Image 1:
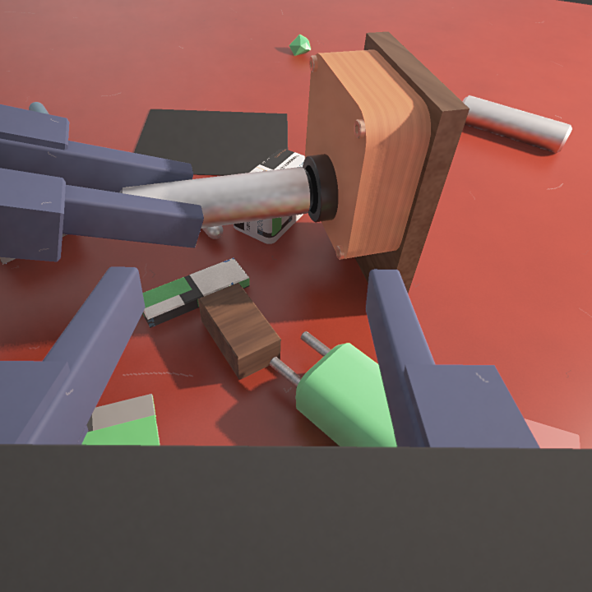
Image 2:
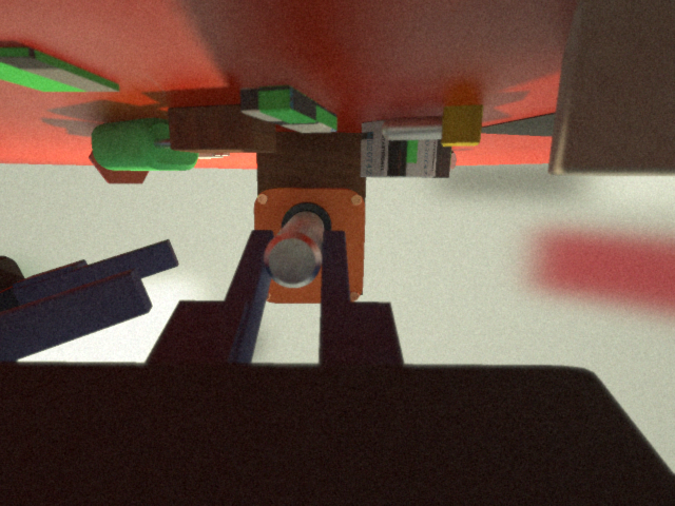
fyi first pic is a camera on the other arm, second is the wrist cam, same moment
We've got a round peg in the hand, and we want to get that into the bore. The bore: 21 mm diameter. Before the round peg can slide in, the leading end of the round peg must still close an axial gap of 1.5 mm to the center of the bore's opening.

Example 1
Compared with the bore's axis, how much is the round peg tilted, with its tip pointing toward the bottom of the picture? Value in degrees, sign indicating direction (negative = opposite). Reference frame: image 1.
0
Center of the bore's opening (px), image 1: (310, 189)
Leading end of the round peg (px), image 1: (307, 189)
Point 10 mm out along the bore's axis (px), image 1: (288, 192)
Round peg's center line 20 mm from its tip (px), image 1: (262, 195)
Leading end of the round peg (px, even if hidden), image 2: (306, 229)
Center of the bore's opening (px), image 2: (306, 228)
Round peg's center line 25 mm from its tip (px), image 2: (302, 236)
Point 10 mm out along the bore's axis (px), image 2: (305, 231)
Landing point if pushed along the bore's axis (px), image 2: (306, 228)
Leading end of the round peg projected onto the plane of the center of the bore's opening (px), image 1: (310, 189)
